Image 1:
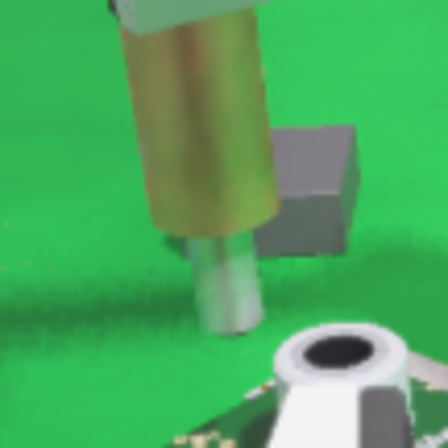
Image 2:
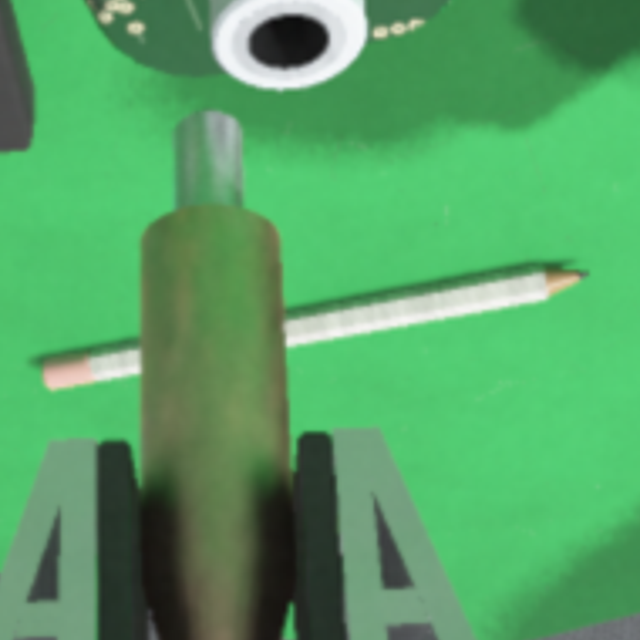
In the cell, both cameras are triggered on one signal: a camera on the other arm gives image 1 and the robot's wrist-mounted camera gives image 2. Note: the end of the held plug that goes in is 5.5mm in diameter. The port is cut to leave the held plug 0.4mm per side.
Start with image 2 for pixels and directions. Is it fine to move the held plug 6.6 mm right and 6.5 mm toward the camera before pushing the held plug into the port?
Yes. It's already straight, so go ahead.
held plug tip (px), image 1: (232, 327)
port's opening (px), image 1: (339, 352)
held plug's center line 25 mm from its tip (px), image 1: (191, 48)
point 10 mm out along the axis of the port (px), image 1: (327, 247)
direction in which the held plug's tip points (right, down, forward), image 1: [0.06, 0.85, 0.52]
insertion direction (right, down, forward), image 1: [0.06, 0.85, 0.53]
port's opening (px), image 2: (288, 41)
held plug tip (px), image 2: (206, 125)
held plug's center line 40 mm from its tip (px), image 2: (219, 611)
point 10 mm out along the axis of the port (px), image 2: (296, 153)
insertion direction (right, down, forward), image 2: [-0.03, -0.93, 0.37]
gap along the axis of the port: 2.1 mm
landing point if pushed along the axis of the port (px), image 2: (206, 103)
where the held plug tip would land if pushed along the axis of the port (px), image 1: (235, 349)
